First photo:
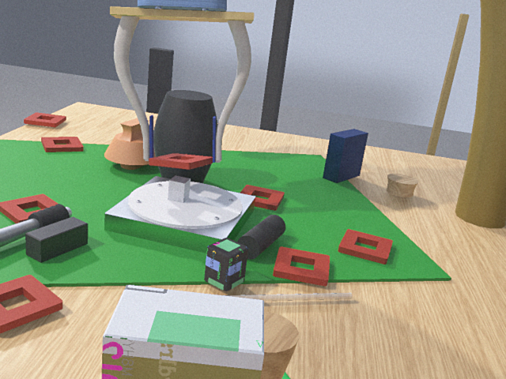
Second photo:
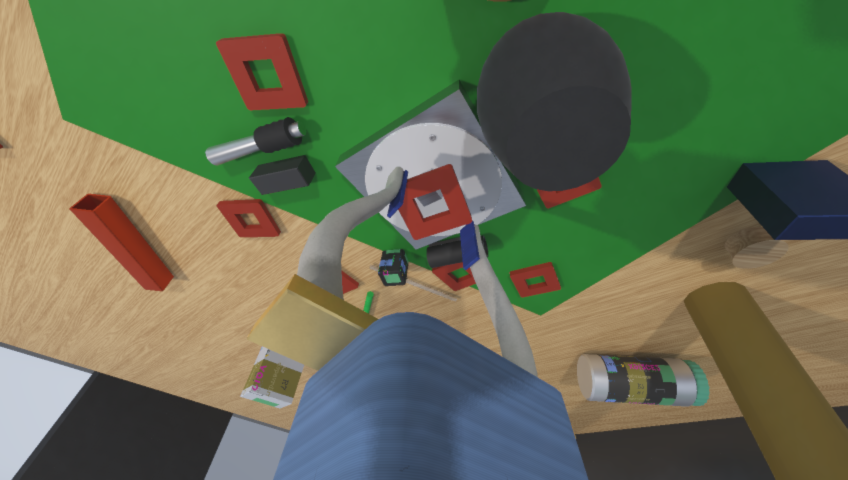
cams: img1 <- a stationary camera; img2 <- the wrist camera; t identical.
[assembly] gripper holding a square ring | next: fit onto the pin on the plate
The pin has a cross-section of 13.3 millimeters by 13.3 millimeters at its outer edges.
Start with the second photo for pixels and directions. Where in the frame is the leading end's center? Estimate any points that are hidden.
[431, 202]

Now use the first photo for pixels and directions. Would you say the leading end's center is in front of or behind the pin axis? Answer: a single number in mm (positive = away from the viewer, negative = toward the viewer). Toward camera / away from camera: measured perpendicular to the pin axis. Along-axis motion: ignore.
6

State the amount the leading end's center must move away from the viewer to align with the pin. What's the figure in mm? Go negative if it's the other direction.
-6

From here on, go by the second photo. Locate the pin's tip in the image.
[427, 195]

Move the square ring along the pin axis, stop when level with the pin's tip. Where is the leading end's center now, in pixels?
[432, 190]

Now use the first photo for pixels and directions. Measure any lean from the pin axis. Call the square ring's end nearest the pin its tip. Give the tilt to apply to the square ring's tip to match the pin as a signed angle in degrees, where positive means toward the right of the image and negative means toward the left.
-4.1°

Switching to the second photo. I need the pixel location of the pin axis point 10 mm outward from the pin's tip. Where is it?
[425, 206]

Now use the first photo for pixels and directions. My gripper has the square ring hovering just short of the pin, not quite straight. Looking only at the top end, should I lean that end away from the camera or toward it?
Toward the camera.

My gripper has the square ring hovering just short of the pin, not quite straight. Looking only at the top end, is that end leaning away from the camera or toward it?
Away from the camera.

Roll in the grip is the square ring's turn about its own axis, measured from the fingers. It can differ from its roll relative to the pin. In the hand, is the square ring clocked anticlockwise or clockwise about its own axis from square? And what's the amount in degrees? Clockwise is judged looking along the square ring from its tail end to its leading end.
Clockwise, 28.2 degrees

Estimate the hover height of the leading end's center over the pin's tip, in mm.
11 mm

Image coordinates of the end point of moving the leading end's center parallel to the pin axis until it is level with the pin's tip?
[180, 177]

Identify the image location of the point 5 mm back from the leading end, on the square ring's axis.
[181, 157]

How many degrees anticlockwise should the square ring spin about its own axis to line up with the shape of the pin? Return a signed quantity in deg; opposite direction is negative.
11.1

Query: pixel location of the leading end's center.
[181, 164]

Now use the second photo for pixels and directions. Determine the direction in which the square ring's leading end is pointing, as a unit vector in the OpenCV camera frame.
[0.03, -0.59, 0.81]

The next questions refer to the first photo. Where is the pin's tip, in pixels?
[179, 179]

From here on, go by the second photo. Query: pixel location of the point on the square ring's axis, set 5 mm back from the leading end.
[431, 206]

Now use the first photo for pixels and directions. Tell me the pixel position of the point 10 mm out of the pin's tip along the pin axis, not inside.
[180, 167]
